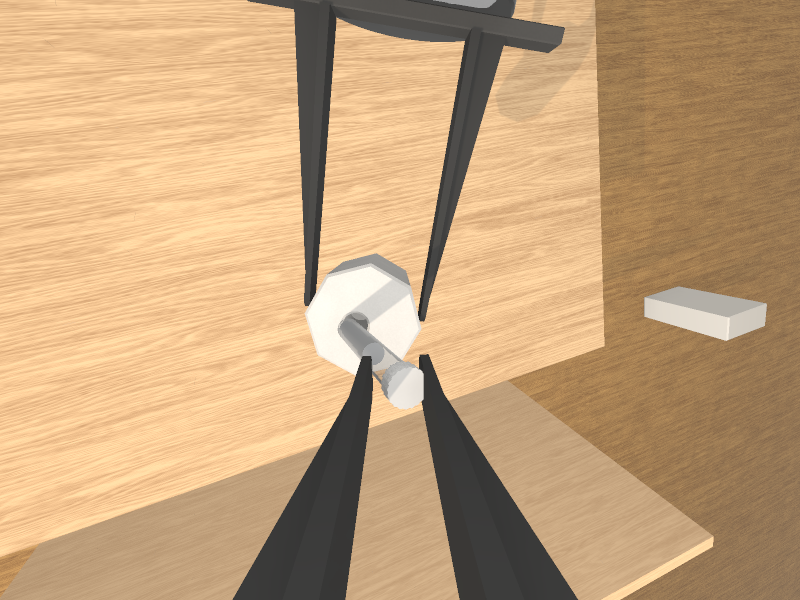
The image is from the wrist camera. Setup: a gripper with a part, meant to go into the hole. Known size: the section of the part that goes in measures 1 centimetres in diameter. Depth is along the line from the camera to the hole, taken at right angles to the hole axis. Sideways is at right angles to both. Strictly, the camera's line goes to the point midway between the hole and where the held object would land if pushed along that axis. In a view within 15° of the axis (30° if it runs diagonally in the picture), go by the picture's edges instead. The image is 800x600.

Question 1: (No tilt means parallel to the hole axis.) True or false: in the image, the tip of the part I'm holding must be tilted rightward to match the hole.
True
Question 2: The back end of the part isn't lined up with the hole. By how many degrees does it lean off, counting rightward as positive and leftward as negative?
+18°
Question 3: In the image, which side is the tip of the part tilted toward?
Left
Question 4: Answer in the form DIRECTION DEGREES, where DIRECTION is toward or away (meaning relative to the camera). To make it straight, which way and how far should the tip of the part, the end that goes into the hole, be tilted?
toward 10
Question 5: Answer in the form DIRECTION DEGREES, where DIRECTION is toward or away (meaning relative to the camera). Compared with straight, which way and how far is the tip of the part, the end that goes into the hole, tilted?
away 10
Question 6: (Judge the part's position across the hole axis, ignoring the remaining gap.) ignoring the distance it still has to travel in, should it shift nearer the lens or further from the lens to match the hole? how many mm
nearer the lens, 1.9 mm
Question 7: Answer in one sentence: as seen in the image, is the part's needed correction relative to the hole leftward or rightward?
Its needed correction is rightward.
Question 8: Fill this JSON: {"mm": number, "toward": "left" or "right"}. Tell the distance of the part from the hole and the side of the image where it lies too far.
{"mm": 2.8, "toward": "left"}
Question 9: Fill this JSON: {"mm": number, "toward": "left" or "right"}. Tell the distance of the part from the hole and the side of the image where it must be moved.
{"mm": 2.8, "toward": "right"}
